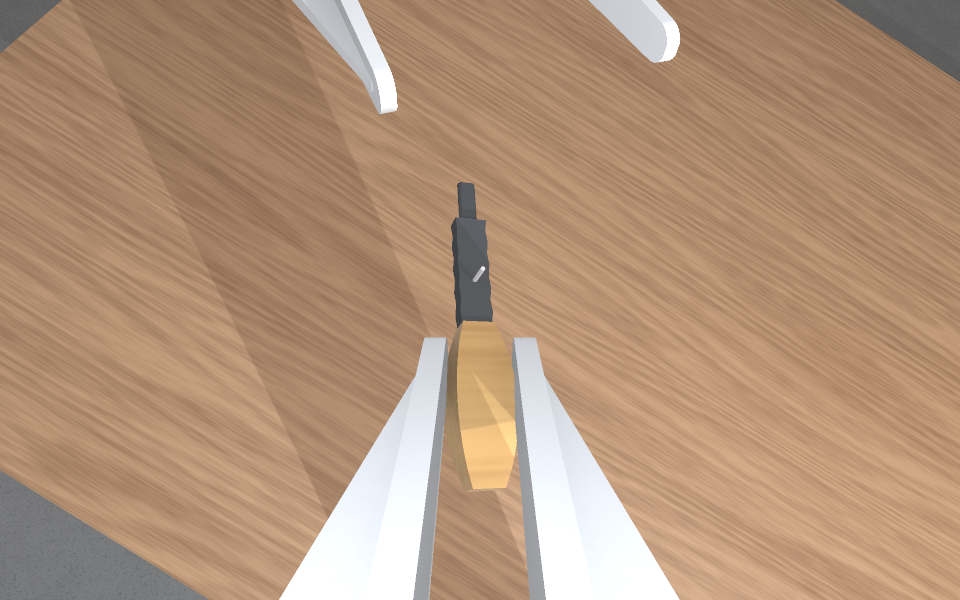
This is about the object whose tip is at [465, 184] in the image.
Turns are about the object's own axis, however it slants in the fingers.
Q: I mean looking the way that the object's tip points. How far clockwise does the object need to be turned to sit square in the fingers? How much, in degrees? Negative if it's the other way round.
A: -17
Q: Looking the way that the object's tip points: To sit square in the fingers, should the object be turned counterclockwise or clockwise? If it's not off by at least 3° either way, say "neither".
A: counterclockwise
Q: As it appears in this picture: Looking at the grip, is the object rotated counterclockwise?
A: no
